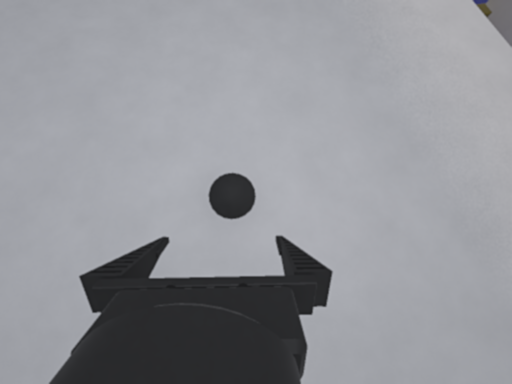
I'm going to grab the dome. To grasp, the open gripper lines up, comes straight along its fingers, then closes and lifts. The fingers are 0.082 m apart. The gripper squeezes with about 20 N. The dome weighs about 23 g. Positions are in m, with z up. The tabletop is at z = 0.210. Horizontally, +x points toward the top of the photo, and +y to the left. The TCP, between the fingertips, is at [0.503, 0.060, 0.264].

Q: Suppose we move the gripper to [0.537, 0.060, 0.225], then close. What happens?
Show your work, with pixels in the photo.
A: Open fingertips: [189, 206] and [268, 206]
Their height above the table: 0.015 m
Way in: clear.
The fingers overlap it by 0.006 m from their tips.
They meet a corner or a slope.
That's too steep for friction to hold.
Answer: It slips out of the fingers as they lift.

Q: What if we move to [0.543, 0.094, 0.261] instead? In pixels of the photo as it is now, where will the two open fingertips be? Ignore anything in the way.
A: [136, 190] and [234, 190]

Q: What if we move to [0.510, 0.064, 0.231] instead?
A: [180, 232] and [266, 231]
